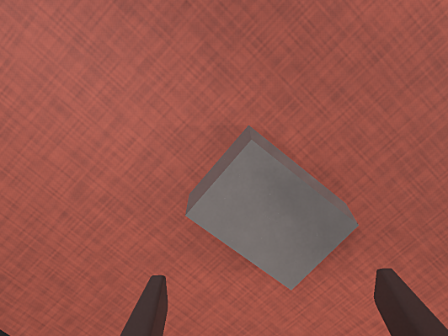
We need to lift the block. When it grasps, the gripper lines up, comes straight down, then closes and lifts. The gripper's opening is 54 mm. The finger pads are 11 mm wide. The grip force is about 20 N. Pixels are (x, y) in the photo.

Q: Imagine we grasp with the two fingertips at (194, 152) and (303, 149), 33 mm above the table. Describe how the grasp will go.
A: The fingers miss it, and close on air.
